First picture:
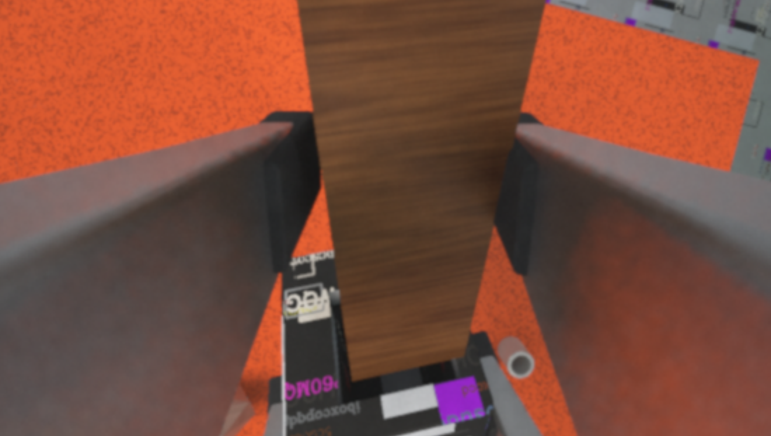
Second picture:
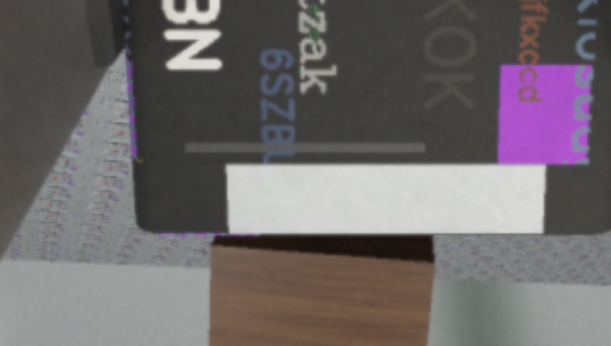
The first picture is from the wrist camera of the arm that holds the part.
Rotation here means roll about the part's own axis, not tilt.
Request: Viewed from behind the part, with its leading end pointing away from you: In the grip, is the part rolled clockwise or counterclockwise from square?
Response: Counterclockwise

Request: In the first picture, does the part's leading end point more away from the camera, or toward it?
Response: Away

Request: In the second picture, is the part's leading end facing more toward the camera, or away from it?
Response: Toward

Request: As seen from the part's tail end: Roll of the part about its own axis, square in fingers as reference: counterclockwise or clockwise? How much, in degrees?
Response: Counterclockwise, 13 degrees

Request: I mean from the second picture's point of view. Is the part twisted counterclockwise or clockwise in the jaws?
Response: Clockwise
